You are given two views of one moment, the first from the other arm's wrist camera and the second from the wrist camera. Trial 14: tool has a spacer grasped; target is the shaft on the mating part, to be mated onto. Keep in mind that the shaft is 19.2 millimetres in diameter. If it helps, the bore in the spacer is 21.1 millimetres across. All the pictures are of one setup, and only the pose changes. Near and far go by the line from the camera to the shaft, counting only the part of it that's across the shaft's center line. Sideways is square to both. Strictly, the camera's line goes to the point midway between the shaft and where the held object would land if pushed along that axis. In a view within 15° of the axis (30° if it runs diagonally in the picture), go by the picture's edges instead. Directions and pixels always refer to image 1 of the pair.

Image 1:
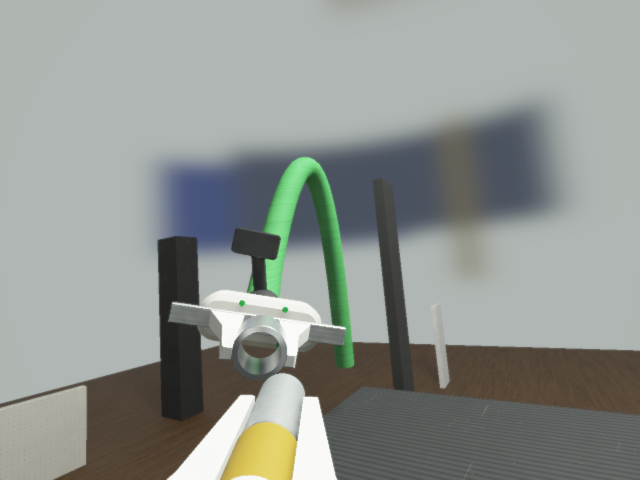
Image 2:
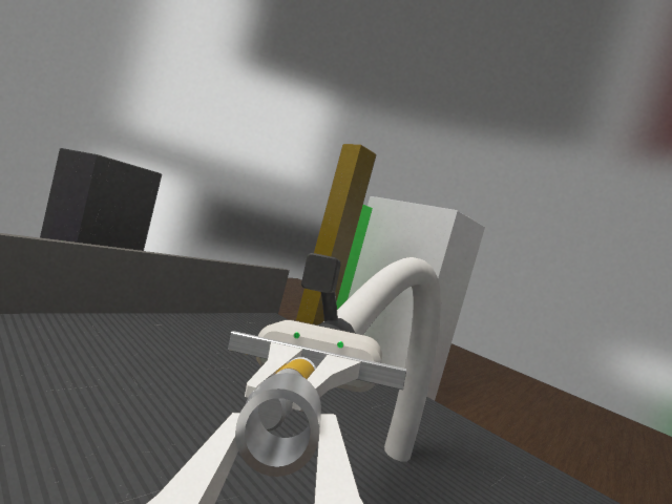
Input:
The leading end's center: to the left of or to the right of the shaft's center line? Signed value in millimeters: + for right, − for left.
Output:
-16.8
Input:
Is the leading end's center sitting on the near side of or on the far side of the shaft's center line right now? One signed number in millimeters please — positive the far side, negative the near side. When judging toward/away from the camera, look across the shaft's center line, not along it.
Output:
-4.8
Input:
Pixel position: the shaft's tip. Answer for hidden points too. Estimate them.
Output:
(282, 394)
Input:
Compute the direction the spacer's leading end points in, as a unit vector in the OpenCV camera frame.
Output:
[0.15, 0.02, -0.99]
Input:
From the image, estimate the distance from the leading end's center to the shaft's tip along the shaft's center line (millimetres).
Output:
20.4 mm

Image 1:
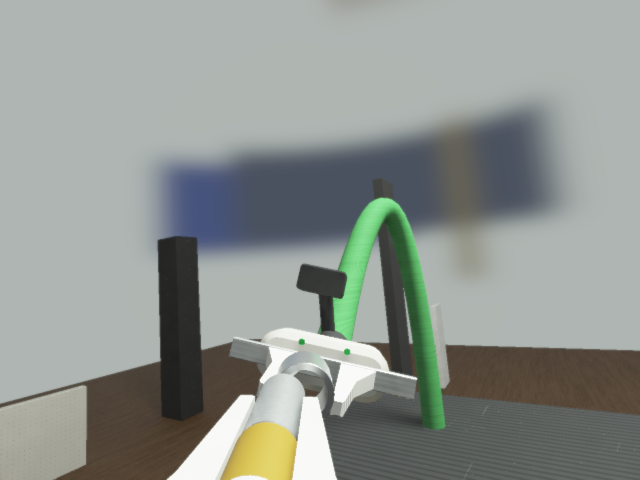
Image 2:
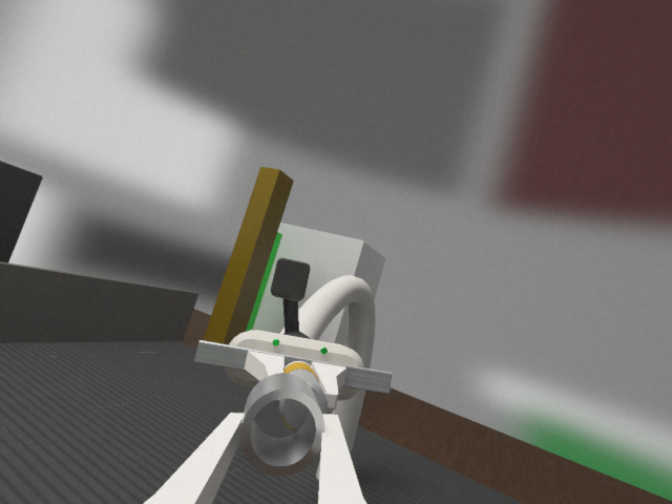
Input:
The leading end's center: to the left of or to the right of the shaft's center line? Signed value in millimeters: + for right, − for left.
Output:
8.8
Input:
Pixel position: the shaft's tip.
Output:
(282, 394)
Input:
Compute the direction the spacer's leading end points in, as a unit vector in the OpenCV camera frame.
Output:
[0.05, -0.09, -0.99]
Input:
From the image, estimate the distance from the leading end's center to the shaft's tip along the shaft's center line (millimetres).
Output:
2.4 mm
